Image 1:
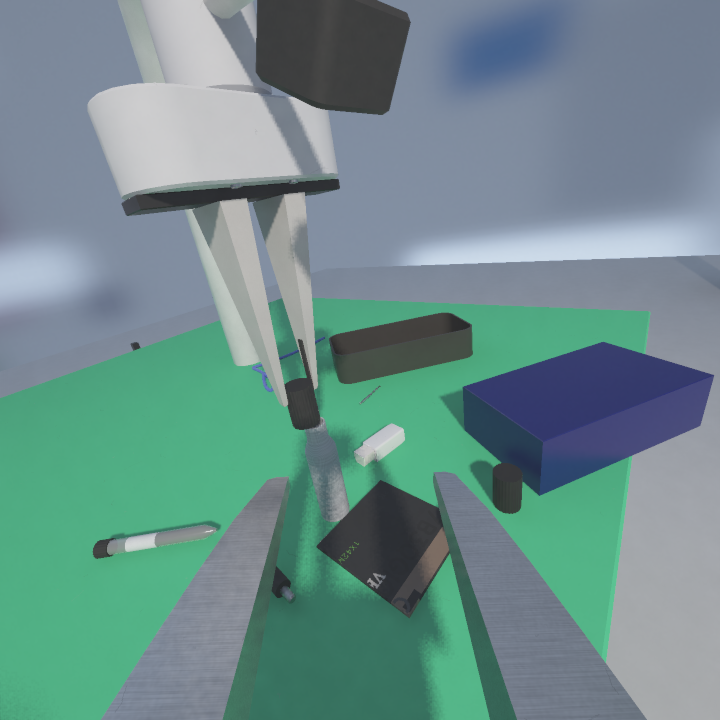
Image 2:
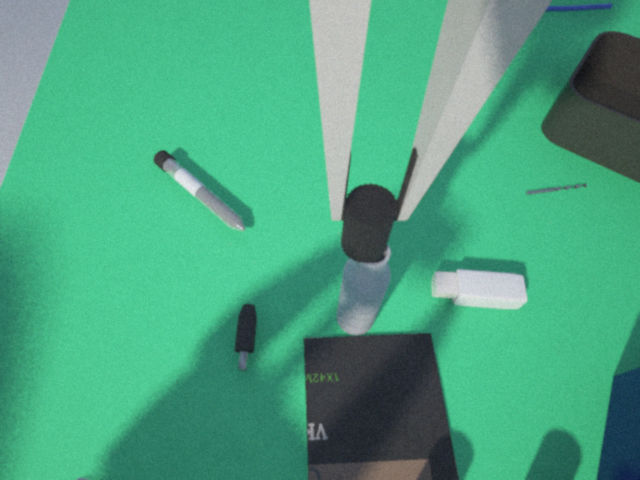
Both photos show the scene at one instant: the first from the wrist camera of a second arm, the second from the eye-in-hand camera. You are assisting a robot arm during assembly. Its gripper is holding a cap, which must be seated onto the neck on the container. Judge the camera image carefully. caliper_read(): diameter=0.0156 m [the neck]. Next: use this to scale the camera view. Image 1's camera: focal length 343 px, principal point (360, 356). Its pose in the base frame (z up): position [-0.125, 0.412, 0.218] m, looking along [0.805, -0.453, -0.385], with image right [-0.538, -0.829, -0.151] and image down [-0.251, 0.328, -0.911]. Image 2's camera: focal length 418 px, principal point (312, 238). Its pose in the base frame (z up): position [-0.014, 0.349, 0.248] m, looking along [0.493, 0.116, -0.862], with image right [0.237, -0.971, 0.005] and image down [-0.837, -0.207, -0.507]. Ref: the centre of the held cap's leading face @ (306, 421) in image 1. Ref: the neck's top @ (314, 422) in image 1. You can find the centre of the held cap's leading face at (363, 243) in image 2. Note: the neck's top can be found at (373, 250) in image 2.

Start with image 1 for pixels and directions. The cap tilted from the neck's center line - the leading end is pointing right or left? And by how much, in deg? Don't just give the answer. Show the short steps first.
Leading end at (306, 421)
20 mm back along its center line: (300, 397)
If it were straight, that would be at (300, 397)
The difference has a component of 0.1 px left
At about 1.48 px/mm, that's 0.1 / 1.48 = 0.1 mm
Its top leans asin(0.1 / 20) = 0° that way
Answer: 0°
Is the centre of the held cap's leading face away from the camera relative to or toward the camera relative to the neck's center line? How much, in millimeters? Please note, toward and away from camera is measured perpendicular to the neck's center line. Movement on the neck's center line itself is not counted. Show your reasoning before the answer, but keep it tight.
Image 1: leading end at (306, 421), neck at (314, 422)
Image 2: leading end at (363, 243), neck at (373, 250)
Let g be the gap along the axis, d the offset away from image 1's camera, and s the offset to the right in image 1
s ≈ -5.0 mm
In image 1 it looks 2.0 mm out along the axis: 0.85 g + 0.52 d + 0.01 s = 2.0
In image 2 it looks 2.0 mm out along the axis: 0.5 g + 0.84 d - 0.22 s = 2.0
Solving: g = 2.8 mm, d = -0.6 mm
Answer: toward, 0.6 mm
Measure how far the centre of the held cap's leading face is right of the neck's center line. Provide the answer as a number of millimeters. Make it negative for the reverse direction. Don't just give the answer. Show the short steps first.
Leading end at (306, 421), neck at (314, 422)
Gap along the axis ≈ 2.6 mm
Pushed straight on, it lands at (307, 424)
Its miss has a component of 7.1 px left
Scale that way ≈ 1.42 px/mm
Offset = 7.1 / 1.42 = 5.0 mm
Answer: -5.0
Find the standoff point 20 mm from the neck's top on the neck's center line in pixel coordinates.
(308, 398)
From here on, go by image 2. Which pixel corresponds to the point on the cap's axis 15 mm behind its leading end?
(367, 225)
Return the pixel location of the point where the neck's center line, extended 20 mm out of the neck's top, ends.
(379, 226)
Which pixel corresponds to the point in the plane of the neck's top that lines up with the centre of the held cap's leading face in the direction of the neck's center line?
(362, 246)
